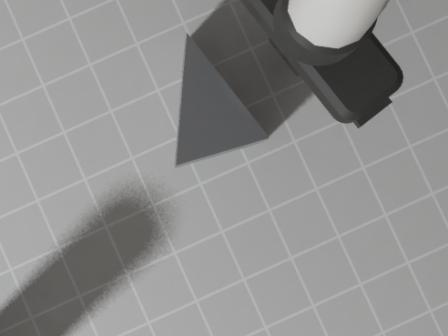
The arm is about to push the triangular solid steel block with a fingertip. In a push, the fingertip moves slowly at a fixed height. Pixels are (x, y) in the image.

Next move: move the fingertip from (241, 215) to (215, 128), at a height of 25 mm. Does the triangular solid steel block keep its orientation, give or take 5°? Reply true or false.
true
